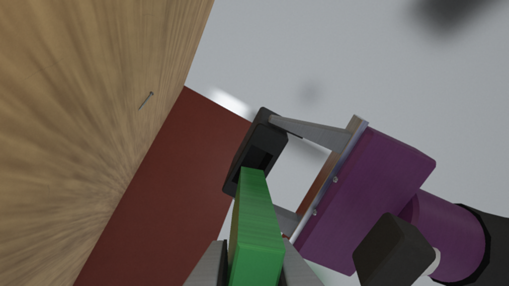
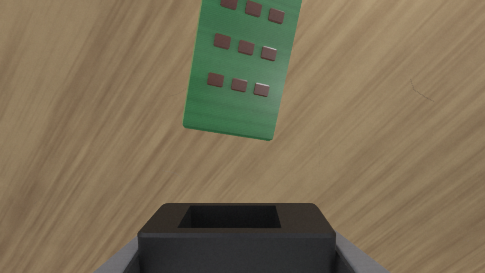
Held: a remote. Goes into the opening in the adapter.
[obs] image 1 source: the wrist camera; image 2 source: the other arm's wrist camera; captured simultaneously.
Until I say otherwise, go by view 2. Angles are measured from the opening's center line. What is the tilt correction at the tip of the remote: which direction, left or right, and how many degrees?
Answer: Right, 11°
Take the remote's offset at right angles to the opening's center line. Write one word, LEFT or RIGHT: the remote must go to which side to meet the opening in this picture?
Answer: RIGHT
